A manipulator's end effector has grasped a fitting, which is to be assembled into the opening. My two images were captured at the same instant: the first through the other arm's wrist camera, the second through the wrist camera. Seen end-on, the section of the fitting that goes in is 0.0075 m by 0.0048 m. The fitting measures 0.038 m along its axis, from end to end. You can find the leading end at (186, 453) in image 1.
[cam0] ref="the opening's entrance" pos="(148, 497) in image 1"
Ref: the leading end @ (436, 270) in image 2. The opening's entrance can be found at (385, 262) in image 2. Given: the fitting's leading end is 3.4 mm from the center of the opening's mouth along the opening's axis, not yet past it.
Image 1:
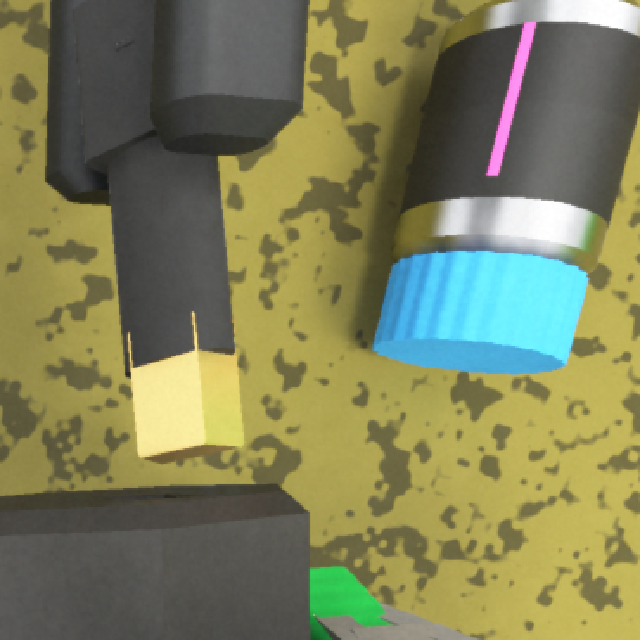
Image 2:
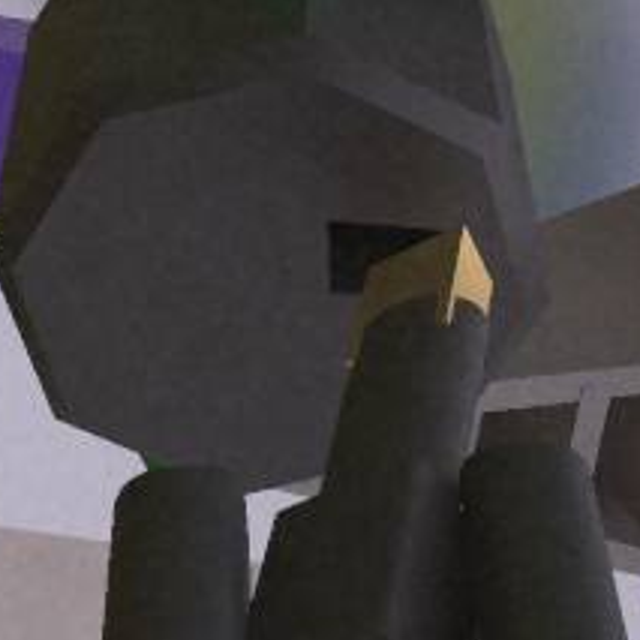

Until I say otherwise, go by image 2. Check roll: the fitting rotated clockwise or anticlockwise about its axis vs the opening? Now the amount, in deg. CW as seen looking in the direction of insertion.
Anticlockwise, 40.6°

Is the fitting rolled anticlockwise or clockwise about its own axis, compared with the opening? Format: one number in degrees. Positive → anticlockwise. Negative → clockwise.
40.6

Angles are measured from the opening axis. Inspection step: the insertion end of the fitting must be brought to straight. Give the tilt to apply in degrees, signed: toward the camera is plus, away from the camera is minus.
2.7°

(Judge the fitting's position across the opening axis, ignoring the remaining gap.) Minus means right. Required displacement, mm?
3 mm

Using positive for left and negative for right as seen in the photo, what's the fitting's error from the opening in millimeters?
-3 mm

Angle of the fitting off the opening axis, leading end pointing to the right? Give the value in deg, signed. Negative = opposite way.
10.8

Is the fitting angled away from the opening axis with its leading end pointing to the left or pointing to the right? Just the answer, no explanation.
Right

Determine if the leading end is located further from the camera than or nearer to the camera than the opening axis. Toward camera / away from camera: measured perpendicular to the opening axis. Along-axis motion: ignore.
Nearer
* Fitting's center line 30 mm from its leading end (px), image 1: (154, 94)
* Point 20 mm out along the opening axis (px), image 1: (142, 251)
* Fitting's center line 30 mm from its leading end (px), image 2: (367, 599)
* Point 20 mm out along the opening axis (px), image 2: (401, 469)
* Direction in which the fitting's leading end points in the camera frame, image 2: [0.15, -0.38, 0.91]
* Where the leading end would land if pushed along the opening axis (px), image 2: (432, 239)
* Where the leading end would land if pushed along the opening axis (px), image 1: (187, 496)

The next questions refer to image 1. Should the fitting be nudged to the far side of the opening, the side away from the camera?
Yes
